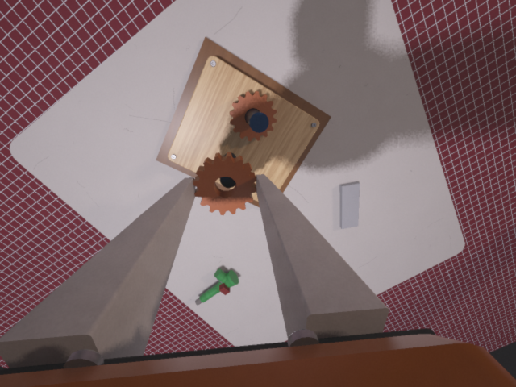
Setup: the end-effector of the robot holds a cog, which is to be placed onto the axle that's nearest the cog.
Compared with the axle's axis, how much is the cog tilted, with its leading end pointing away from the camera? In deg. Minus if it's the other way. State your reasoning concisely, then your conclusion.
If it were straight, the cog would be seen about 20° from end-on
It's seen about 19° from end-on
Its back end leans 20 - 19 = 1° towards the camera, so its leading end points away from the camera
Answer: 1
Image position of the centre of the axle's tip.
(228, 179)
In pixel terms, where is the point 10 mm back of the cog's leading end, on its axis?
(225, 186)
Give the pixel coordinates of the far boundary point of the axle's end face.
(228, 188)
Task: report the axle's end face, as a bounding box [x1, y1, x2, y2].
[219, 171, 237, 188]
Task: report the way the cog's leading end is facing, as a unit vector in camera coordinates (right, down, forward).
[-0.09, -0.37, 0.93]
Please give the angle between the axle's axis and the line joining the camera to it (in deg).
20°
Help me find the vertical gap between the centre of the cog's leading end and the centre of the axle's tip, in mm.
5.4 mm
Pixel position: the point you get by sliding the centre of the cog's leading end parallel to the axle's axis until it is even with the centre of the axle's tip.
(226, 178)
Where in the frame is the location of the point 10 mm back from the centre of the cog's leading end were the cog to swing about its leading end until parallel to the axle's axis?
(225, 186)
